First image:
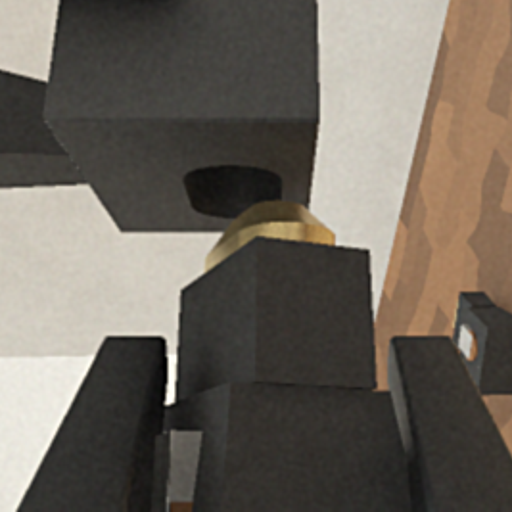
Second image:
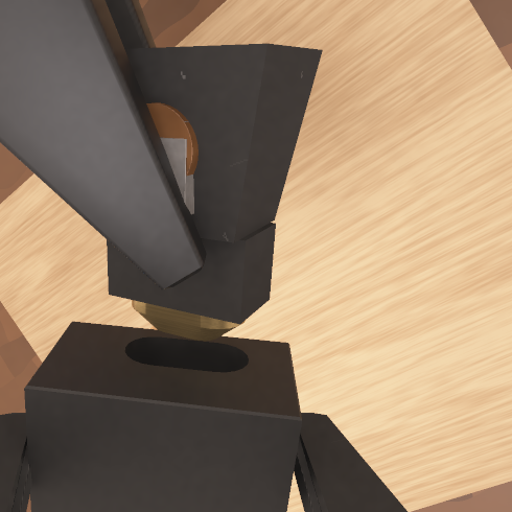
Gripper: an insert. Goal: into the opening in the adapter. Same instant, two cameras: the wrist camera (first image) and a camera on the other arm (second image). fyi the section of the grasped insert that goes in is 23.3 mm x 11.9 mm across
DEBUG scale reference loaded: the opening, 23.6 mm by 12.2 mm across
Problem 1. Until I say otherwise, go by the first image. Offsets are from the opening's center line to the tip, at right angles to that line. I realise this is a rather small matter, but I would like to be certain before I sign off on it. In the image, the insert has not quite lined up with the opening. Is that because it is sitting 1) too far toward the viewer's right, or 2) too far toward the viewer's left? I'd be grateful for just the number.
1
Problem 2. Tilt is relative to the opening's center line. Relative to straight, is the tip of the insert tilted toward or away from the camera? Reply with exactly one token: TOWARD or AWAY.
AWAY
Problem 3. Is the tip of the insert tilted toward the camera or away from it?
away
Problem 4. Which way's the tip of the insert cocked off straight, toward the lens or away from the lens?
Away
